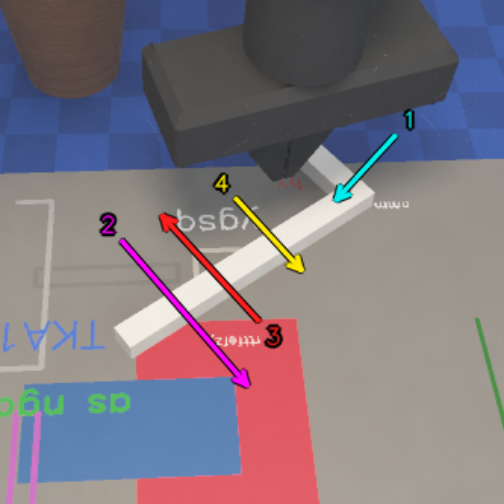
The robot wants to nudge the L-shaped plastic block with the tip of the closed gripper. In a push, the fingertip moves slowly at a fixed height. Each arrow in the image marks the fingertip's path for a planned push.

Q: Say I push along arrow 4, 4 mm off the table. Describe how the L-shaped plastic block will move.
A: It slides, and turns clockwise by about 20° (seen from above).
